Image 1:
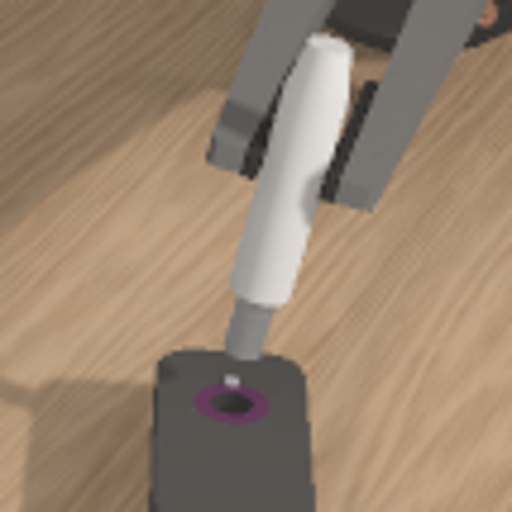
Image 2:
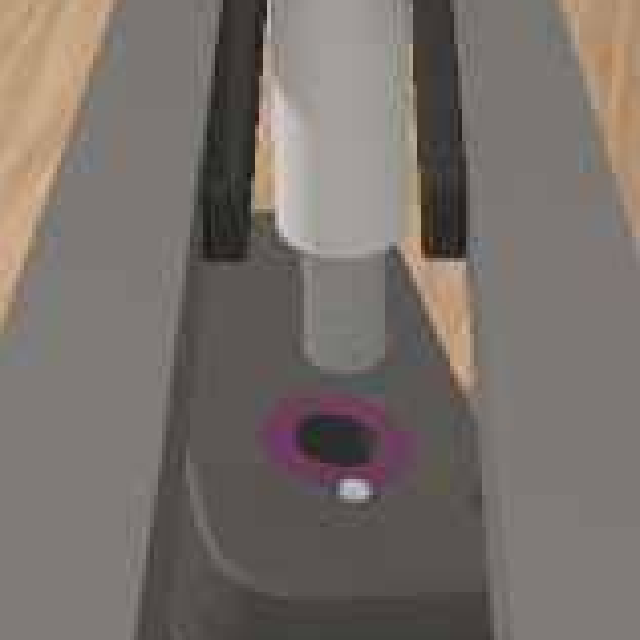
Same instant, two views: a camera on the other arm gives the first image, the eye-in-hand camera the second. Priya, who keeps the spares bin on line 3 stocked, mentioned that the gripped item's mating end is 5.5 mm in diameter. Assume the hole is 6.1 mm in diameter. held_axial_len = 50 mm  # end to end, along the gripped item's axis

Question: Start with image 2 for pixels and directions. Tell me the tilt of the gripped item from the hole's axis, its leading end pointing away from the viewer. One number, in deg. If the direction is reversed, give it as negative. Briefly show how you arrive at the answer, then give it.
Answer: If it were straight, the gripped item would be seen about 57° from end-on
It's seen about 54° from end-on
Its upper end leans 57 - 54 = 3° toward the viewer, so its leading end points away from the viewer
So: 3

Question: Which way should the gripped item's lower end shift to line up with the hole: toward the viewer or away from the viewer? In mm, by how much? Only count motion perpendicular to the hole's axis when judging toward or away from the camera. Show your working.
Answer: Image 2: leading end at (345,358), hole at (336,440)
Image 1: leading end at (240,355), hole at (231,403)
Let g be the gap along the axis, d the offset away from image 2's camera, and s the offset to the right in image 2
s ≈ -0.4 mm
In image 2 it looks 5.4 mm out along the axis: 0.82 g + 0.58 d = 5.4
In image 1 it looks 7.0 mm out along the axis: 0.85 g - 0.5 d + 0.14 s = 7.0
Solving: g = 7.5 mm, d = -1.3 mm
So: 1.3 mm away
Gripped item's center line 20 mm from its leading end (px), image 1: (275,234)
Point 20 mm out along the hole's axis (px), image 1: (241,282)
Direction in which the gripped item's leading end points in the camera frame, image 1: [-0.16, 0.88, 0.44]
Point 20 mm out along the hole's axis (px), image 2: (382,190)
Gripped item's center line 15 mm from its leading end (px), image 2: (342,168)
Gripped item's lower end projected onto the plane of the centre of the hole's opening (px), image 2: (328,450)
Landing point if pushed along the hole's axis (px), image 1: (237,399)
